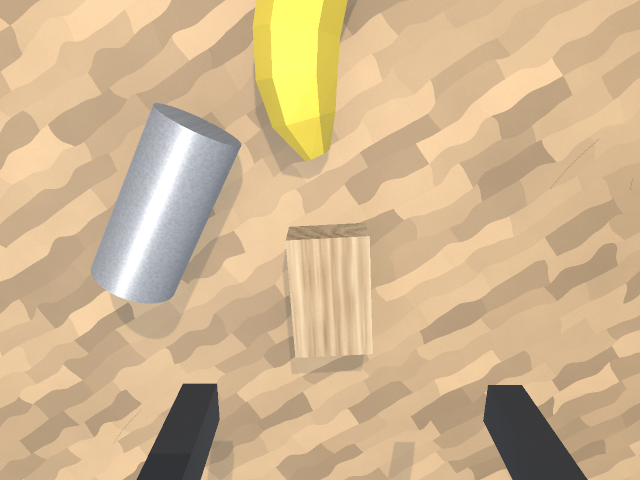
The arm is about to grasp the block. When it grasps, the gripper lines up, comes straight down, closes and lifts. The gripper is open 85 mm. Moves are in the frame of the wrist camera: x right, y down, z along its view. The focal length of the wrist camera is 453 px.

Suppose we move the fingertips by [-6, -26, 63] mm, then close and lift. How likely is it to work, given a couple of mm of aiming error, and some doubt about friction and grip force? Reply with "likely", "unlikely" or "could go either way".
could go either way

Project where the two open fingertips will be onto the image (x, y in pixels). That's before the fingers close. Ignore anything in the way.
[236, 295] and [422, 296]

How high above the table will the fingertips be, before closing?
23 mm

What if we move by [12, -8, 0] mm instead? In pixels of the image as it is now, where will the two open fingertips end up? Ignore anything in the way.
[255, 377] and [522, 378]

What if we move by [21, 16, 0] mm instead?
[284, 451] and [551, 452]

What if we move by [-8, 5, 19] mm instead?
[208, 396] and [444, 397]

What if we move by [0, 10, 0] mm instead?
[218, 431] and [485, 433]

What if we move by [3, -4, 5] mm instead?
[231, 385] and [489, 386]

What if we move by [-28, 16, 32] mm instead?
[165, 414] and [384, 415]

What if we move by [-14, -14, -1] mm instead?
[172, 357] and [440, 359]
